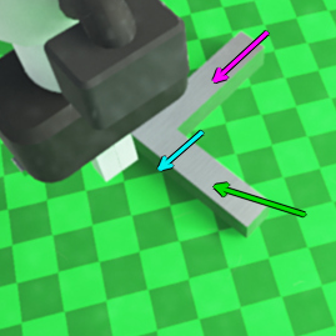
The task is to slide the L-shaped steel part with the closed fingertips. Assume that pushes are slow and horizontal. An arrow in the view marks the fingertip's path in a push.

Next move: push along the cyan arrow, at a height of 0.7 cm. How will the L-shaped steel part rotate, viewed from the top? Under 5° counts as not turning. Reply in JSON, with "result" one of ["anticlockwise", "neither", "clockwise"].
{"result": "neither"}
